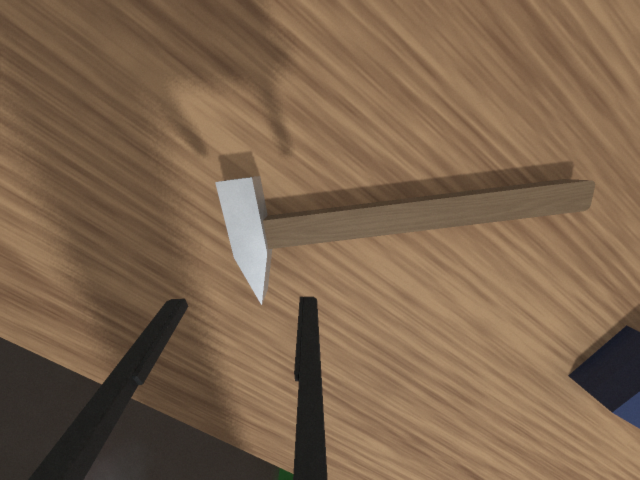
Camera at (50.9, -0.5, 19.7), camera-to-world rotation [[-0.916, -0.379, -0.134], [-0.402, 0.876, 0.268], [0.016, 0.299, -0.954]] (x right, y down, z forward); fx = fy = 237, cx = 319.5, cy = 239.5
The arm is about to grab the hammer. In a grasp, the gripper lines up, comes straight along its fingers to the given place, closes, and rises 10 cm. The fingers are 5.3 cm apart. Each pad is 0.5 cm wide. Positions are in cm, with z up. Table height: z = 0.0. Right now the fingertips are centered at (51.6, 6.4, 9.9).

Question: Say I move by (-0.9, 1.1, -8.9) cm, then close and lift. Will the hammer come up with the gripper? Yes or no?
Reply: No
